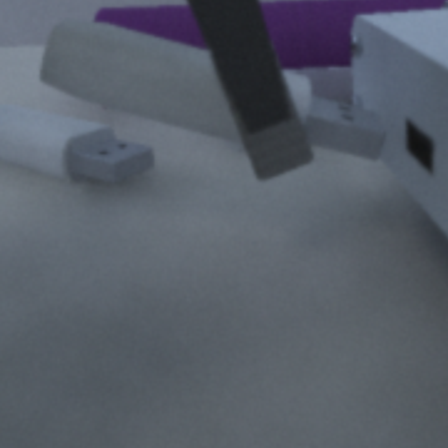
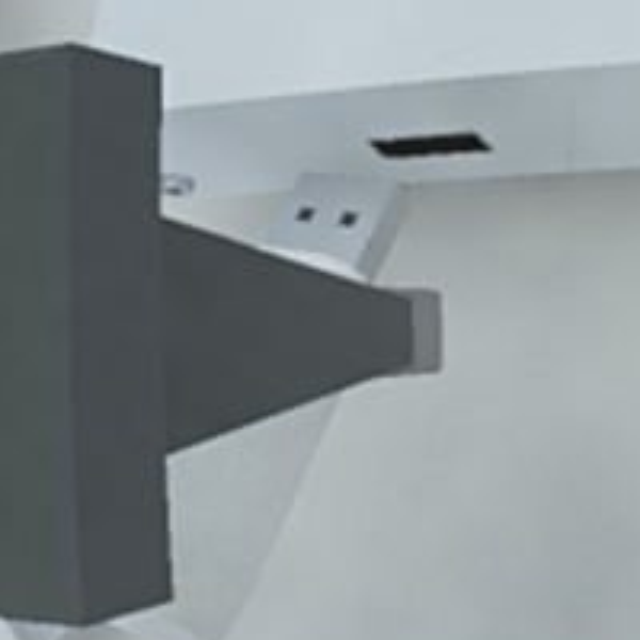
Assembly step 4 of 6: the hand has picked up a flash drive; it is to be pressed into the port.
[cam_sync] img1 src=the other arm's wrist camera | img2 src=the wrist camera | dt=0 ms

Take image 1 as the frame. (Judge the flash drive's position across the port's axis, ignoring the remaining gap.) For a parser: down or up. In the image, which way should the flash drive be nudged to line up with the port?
down
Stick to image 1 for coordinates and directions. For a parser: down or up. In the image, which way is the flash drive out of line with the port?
up
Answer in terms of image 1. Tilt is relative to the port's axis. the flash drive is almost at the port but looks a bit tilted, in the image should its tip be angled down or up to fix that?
its tip should be angled up.
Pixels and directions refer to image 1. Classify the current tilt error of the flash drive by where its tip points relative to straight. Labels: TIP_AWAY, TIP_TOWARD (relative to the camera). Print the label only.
TIP_TOWARD
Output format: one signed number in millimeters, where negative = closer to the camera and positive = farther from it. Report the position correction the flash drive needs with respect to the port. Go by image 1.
-7.8
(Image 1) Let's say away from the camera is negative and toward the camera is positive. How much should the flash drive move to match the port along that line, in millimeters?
+7.8 mm
